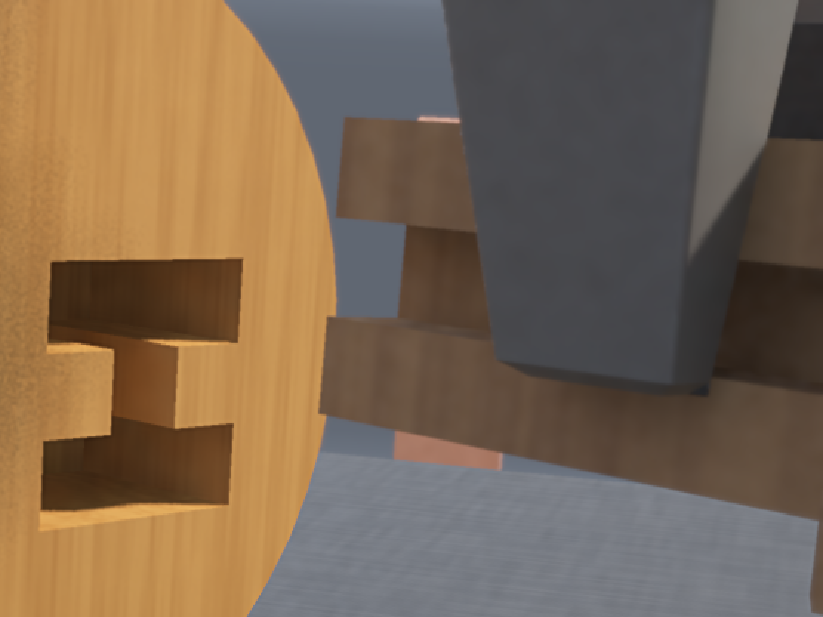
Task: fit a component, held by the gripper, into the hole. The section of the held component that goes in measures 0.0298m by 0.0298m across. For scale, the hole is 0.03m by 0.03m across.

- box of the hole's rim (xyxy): [40, 258, 241, 528]
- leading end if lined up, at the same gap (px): (363, 432)

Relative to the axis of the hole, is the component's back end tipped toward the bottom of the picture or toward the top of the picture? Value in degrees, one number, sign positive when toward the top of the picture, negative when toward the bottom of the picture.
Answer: -0.6

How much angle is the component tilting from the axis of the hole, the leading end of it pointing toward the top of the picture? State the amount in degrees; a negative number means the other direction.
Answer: 0.6

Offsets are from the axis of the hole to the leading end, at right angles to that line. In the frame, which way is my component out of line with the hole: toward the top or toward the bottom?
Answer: top

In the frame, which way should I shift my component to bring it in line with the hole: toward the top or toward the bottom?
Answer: bottom
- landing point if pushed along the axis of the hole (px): (205, 243)
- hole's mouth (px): (144, 390)
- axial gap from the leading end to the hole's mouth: 33 mm
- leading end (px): (426, 270)

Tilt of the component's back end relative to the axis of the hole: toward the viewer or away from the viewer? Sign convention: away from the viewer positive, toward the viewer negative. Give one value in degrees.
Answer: -5.6
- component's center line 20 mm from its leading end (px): (572, 288)

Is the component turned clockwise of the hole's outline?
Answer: Yes.

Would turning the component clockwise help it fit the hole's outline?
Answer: No.

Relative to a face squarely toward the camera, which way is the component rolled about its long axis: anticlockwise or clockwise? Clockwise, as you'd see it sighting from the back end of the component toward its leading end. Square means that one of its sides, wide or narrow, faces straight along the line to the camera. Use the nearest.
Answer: anticlockwise
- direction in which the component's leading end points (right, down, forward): [-0.64, -0.16, 0.75]

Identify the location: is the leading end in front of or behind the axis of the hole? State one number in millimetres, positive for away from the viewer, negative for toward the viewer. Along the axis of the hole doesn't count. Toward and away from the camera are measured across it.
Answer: 6

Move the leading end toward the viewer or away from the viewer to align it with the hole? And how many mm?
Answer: 6 mm toward
